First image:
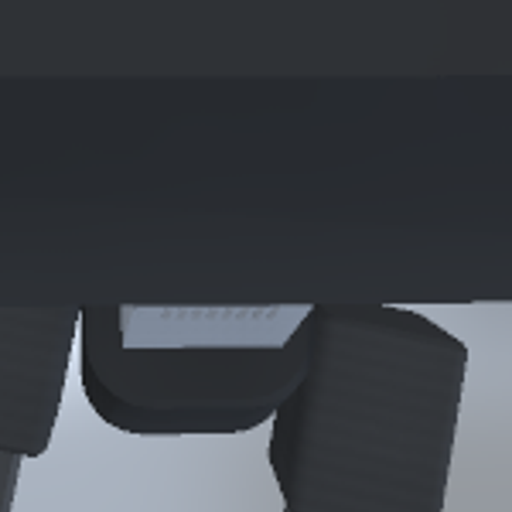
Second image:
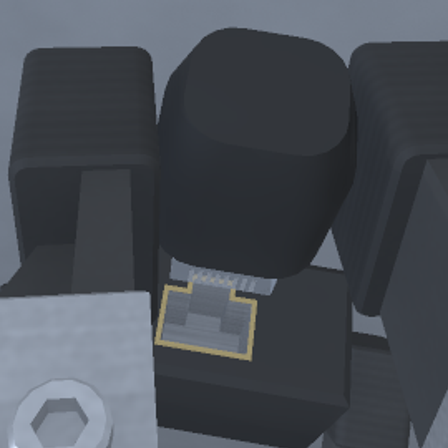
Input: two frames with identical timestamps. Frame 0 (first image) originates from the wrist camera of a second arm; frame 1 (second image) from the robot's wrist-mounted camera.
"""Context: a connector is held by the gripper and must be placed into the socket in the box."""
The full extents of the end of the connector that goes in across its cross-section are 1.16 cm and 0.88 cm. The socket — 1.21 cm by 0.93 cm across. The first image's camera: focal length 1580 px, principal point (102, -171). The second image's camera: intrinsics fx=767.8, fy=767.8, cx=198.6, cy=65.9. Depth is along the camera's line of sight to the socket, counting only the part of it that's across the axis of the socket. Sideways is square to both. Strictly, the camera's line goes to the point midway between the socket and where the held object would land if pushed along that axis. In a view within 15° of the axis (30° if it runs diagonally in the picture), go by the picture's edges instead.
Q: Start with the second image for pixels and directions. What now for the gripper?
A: It's lined up and straight, so guide it straight in.
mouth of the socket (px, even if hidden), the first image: (266, 155)
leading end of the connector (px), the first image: (221, 254)
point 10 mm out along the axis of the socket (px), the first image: (244, 204)
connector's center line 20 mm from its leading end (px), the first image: (194, 314)
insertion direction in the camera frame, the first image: [0.04, -0.47, -0.88]
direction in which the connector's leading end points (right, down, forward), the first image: [0.04, -0.47, -0.88]
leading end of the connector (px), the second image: (223, 260)
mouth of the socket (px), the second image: (206, 321)
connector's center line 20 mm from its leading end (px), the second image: (243, 182)
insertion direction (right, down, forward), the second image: [-0.07, 0.58, 0.81]
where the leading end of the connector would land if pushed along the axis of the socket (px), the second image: (207, 321)
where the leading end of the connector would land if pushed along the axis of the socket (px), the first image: (266, 154)
